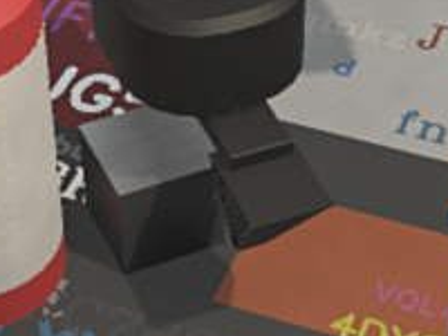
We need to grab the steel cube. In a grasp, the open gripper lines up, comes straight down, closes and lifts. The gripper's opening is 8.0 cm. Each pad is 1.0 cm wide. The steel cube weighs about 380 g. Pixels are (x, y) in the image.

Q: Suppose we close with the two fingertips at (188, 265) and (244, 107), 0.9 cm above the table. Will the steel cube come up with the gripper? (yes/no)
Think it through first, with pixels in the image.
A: Way in: clear.
The fingers overlap it by 2.8 cm from their tips.
They meet a corner or a slope.
That's too steep for friction to hold.
Answer: no
